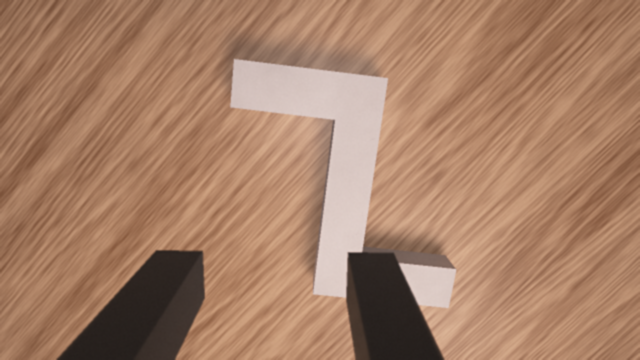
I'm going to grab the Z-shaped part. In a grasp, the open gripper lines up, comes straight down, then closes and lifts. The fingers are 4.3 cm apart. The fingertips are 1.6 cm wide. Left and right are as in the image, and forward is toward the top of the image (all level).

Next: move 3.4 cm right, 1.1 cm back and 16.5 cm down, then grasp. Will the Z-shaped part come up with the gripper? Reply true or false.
true
